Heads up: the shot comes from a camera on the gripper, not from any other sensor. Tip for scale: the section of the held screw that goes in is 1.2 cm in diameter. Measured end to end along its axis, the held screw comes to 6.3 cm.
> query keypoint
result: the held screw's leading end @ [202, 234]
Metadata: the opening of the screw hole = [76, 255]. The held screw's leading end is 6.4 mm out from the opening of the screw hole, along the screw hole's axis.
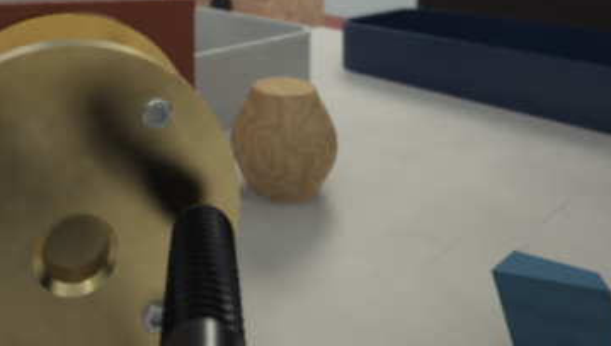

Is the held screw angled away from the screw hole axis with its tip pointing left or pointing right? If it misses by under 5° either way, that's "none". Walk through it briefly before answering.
Tip at [202, 234]
20 mm back along its center line: [202, 306]
If it were straight, that would be at [236, 306]
The difference has a component of 33.3 px left
At about 6.76 px/mm, that's 33.3 / 6.76 = 4.9 mm
Its tail end leans asin(4.9 / 20) = 14° that way, so its tip points right
Answer: Right

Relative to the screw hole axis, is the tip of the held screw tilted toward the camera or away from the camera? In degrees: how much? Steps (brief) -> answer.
If it were straight, the held screw would be seen about 33° from end-on
It's seen about 28° from end-on
Its tail end leans 33 - 28 = 5° toward the camera, so its tip points away from the camera
Answer: Away, 5°

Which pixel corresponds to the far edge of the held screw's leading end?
[209, 264]

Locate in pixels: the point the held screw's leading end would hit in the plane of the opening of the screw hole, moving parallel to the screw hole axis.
[194, 216]
